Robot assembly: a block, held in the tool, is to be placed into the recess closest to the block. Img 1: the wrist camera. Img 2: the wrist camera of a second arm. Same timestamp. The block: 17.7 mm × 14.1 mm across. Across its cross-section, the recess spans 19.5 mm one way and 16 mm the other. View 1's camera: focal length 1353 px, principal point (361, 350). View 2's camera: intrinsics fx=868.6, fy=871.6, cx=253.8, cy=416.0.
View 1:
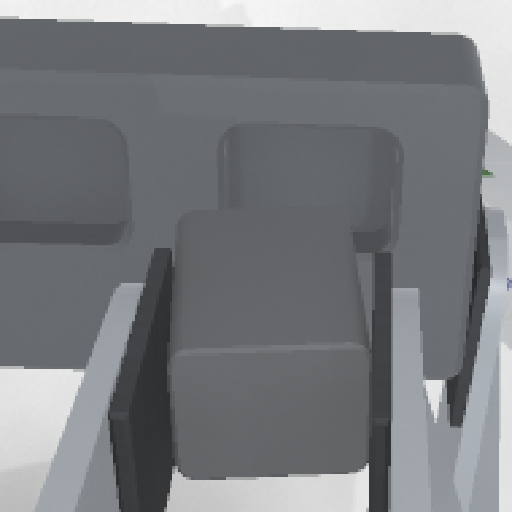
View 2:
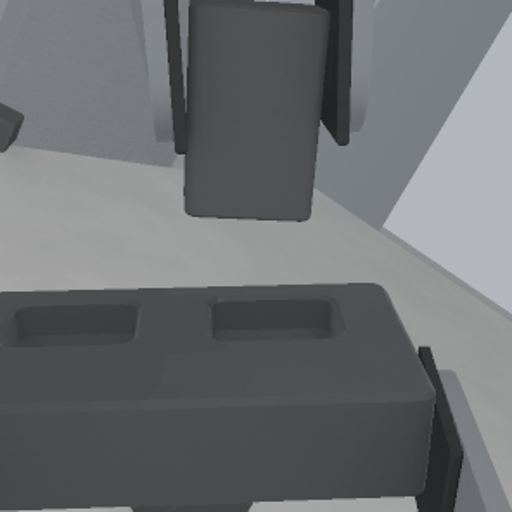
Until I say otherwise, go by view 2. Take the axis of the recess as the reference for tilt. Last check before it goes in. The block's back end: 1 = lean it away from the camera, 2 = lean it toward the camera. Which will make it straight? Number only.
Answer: 2
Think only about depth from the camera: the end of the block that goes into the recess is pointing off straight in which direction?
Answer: Toward the camera
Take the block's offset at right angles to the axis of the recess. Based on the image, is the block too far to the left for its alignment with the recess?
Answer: Yes
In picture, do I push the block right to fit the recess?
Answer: Yes
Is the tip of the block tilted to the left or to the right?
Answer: The tip is tilted to the left.
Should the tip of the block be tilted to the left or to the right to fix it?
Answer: The tip should be tilted to the right.
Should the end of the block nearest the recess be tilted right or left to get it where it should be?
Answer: right
